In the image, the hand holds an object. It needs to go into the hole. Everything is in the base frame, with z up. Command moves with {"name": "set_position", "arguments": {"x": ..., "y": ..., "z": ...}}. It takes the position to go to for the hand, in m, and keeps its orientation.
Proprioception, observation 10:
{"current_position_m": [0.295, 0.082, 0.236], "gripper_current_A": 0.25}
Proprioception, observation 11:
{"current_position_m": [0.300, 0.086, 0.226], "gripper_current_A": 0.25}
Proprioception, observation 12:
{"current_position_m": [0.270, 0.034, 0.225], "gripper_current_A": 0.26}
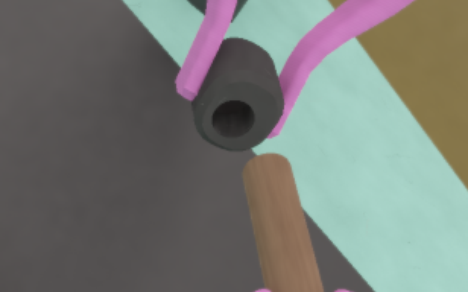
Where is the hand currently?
[0.270, 0.034, 0.225]
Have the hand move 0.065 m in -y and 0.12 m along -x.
{"name": "set_position", "arguments": {"x": 0.150, "y": -0.031, "z": 0.225}}
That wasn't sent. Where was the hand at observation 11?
[0.300, 0.086, 0.226]
